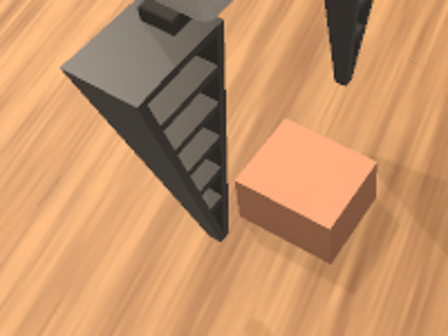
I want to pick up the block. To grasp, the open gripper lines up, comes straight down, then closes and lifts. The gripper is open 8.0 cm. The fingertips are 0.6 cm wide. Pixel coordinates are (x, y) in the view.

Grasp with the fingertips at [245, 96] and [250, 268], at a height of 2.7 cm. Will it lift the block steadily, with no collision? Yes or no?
No
